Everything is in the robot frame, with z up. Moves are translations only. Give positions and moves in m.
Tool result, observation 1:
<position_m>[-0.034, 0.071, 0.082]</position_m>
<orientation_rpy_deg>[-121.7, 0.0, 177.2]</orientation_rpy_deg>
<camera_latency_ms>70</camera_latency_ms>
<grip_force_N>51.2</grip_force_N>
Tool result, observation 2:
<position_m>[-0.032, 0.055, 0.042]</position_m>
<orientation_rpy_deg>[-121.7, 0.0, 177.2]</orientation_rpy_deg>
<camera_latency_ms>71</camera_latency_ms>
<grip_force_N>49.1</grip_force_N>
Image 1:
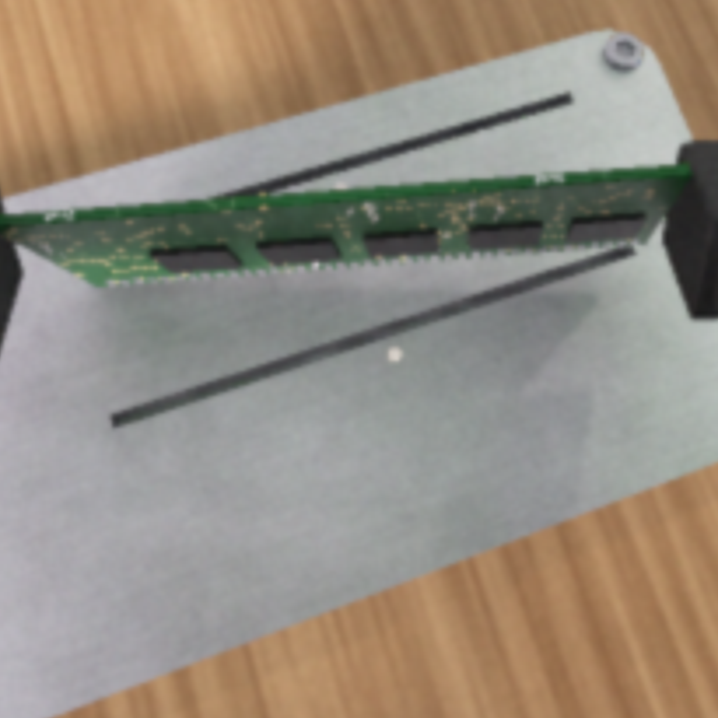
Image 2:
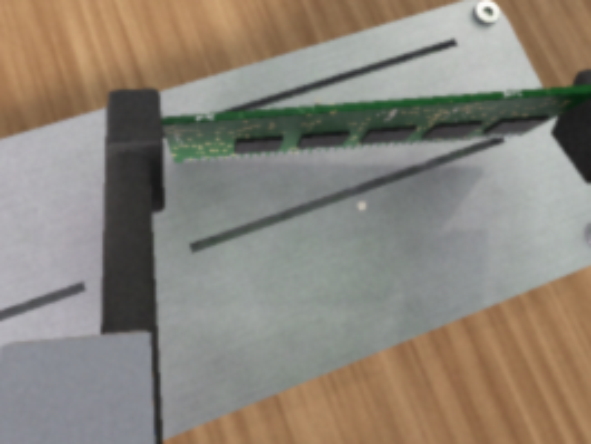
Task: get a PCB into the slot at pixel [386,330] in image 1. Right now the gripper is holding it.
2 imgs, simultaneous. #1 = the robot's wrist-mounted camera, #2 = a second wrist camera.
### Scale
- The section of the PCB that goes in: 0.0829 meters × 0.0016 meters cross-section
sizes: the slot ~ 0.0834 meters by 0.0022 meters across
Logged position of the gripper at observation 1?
[-0.034, 0.071, 0.082]
